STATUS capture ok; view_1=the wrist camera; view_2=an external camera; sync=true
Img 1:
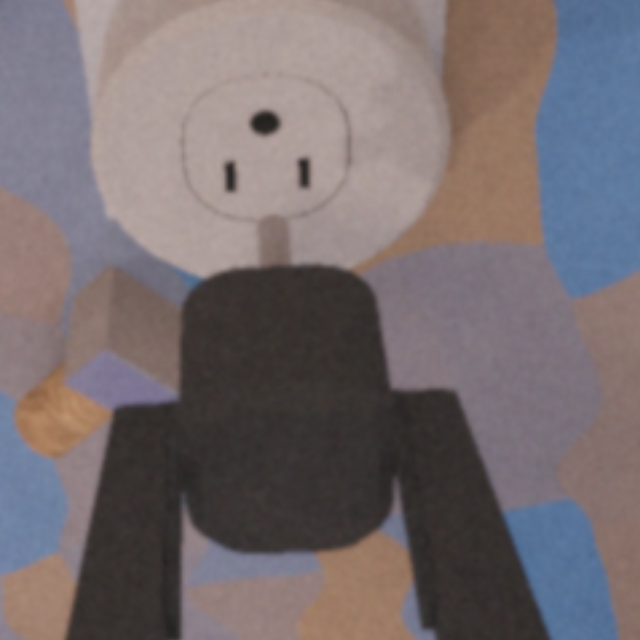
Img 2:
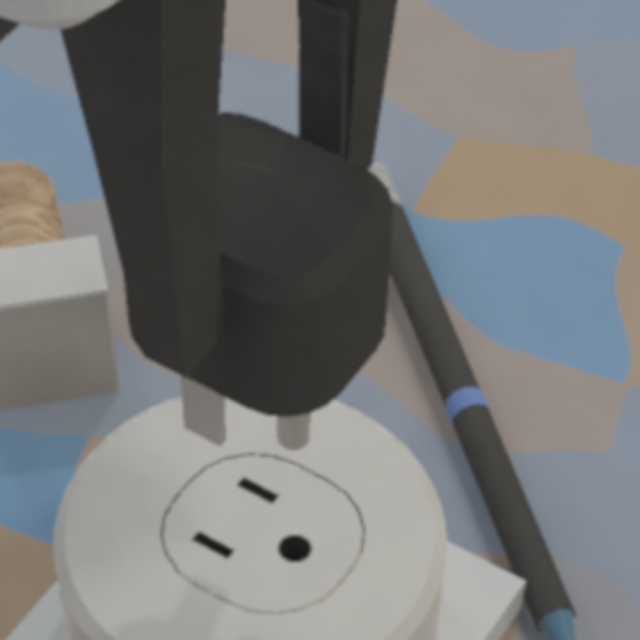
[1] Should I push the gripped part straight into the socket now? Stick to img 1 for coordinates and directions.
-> Yes. It's lined up and straight, so guide it straight in.
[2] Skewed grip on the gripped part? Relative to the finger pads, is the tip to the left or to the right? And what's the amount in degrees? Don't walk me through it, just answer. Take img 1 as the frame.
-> 0 deg
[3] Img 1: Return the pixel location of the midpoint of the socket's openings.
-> (266, 151)
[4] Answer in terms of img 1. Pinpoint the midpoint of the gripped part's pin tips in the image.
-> (274, 253)
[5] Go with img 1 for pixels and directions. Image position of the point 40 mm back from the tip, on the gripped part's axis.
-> (288, 461)
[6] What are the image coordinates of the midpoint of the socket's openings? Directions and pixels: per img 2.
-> (263, 531)
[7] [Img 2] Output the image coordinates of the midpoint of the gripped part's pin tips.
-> (259, 422)
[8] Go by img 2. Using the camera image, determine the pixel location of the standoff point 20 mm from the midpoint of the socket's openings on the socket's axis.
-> (261, 450)
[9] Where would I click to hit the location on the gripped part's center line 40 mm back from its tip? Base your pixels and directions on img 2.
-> (255, 215)
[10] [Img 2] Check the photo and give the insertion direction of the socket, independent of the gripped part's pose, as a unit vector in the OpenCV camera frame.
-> [-0.02, 0.50, 0.87]
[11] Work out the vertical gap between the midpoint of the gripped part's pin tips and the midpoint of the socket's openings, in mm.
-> 26.2 mm
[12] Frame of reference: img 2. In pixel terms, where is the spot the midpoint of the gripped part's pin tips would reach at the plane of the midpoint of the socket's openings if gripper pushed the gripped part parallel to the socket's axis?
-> (261, 531)
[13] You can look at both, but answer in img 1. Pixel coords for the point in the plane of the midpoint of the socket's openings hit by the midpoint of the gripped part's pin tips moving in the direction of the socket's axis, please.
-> (266, 152)
